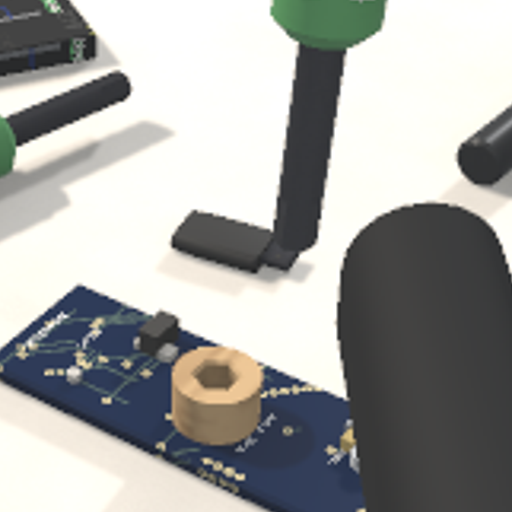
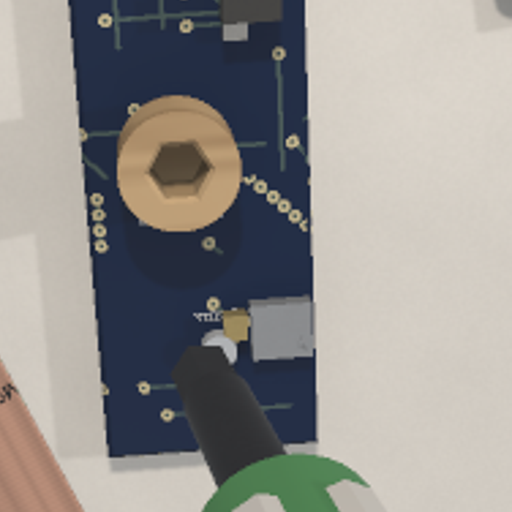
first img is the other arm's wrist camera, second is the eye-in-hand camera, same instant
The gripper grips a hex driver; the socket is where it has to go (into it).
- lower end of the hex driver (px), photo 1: [293, 243]
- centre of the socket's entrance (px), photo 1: [217, 374]
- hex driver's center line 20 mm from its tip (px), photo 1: [308, 145]
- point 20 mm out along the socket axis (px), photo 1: [220, 296]
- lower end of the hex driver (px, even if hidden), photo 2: [202, 371]
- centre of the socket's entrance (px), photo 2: [179, 172]
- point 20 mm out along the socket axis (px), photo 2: [187, 210]
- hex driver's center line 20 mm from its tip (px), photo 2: [236, 439]
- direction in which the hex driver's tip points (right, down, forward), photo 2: [-0.15, -0.33, 0.93]
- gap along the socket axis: 39 mm
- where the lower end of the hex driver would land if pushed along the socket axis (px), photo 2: [184, 270]
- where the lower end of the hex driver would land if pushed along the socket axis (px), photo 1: [281, 403]
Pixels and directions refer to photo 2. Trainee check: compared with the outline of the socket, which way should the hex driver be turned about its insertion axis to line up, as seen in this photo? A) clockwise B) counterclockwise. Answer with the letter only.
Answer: B
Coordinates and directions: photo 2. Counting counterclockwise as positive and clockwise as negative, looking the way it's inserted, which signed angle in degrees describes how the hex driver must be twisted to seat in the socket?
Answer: 6°
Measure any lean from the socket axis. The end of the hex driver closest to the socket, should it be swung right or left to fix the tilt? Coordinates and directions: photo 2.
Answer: It should be swung right.
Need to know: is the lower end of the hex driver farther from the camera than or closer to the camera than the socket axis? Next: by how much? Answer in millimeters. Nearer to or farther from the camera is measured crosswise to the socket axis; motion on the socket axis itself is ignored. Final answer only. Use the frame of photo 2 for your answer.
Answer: 15 mm farther
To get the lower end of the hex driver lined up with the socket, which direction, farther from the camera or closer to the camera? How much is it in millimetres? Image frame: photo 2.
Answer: 15 mm closer
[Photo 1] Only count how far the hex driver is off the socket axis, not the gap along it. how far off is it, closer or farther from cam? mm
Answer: closer, 8 mm
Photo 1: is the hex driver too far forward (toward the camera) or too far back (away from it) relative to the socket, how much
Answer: too far forward, 8 mm
